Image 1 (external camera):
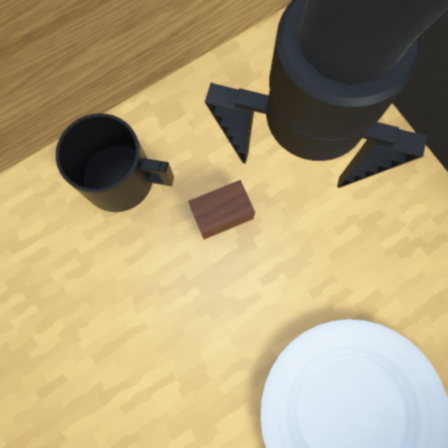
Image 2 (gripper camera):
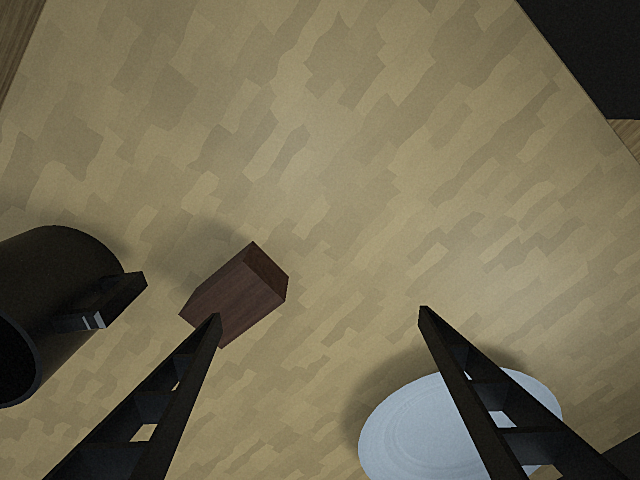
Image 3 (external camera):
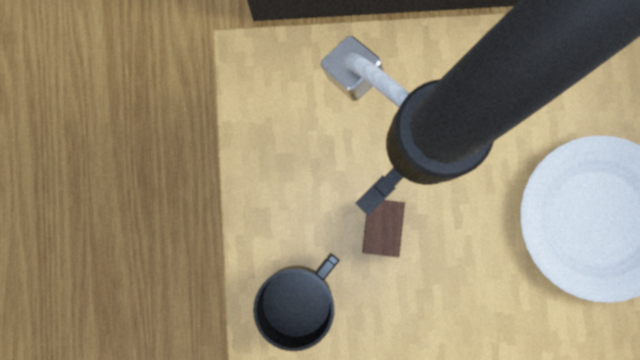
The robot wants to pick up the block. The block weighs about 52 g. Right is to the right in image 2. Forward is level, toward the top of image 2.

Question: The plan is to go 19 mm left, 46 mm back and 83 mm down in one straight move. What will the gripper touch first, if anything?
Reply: The block
